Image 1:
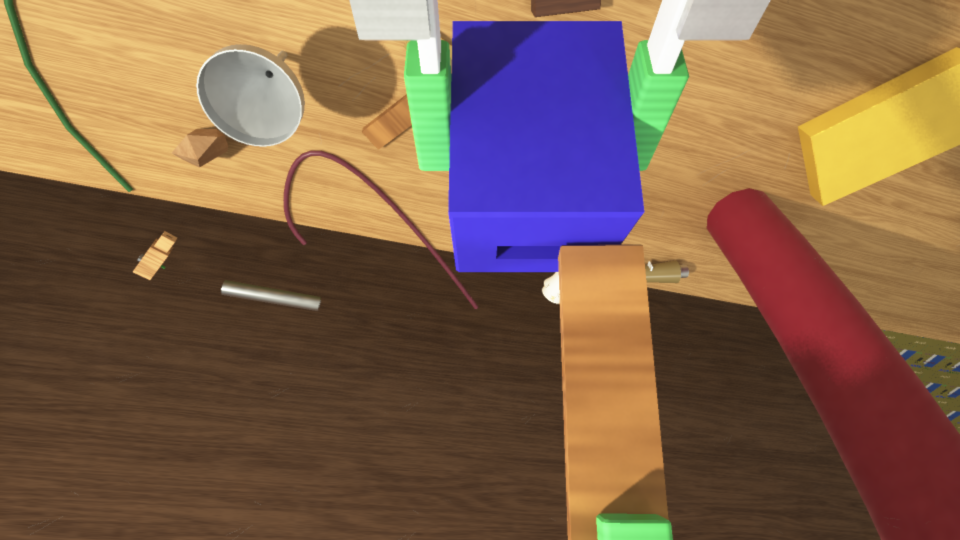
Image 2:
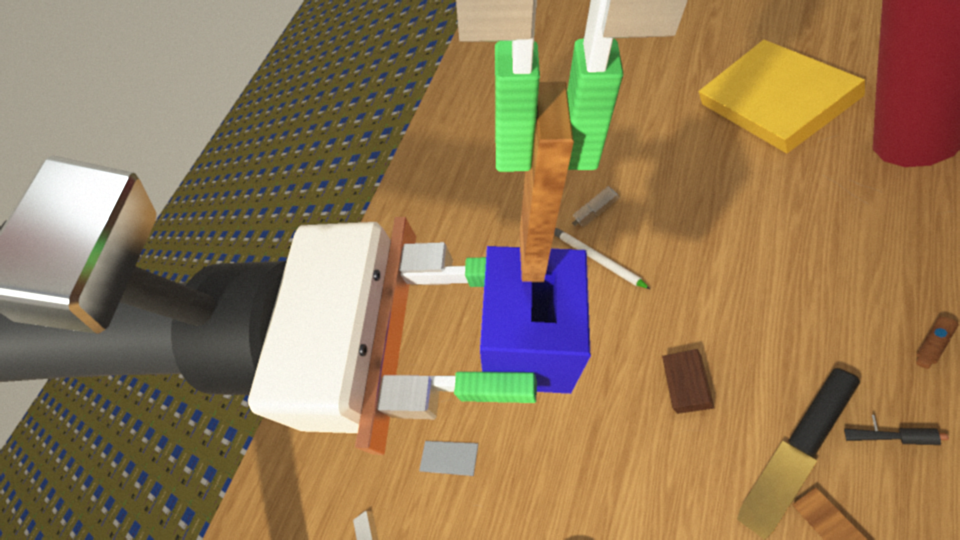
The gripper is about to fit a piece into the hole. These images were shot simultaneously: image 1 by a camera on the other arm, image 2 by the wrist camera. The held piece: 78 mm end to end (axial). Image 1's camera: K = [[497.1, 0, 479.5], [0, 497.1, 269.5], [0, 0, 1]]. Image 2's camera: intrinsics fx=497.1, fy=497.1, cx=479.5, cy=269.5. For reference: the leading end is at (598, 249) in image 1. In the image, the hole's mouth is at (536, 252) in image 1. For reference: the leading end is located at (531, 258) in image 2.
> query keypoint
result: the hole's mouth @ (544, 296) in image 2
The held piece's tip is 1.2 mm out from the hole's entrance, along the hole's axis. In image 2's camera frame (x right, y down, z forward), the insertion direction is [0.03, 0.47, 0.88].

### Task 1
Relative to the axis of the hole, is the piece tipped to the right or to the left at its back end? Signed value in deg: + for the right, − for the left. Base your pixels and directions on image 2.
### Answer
1

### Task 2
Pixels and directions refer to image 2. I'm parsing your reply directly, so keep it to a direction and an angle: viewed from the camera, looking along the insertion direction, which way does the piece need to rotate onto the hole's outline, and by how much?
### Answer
clockwise 4°

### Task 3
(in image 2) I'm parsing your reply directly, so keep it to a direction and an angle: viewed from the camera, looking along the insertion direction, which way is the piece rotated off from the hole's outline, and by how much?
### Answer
counterclockwise 4°

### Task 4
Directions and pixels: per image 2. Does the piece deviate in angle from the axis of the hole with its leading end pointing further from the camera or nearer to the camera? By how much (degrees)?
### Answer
Further, 1 degree

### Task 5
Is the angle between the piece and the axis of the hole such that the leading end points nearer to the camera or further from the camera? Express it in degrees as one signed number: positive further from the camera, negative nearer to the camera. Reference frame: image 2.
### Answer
1

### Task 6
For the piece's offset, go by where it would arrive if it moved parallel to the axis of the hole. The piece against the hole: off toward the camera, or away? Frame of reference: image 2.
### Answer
away

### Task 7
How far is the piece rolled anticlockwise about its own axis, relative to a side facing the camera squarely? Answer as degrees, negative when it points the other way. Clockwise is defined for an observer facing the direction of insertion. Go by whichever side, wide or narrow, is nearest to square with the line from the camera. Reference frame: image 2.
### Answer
11

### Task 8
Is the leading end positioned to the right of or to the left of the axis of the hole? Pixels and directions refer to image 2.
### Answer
Left
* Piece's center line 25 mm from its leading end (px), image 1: (605, 349)
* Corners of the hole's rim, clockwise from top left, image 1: (497, 246), (579, 246), (573, 259), (495, 259)
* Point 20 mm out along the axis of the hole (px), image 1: (539, 327)
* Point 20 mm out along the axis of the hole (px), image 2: (548, 271)
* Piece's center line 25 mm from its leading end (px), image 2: (536, 224)
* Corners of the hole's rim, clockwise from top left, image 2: (531, 271), (556, 272), (557, 323), (530, 322)
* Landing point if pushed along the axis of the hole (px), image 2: (531, 260)
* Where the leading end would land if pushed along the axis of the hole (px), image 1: (598, 245)

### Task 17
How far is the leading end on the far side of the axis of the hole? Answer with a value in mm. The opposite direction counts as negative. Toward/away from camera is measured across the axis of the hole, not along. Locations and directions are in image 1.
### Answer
-2

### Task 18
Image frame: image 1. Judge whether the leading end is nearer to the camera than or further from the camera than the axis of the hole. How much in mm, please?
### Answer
Nearer, 2 mm
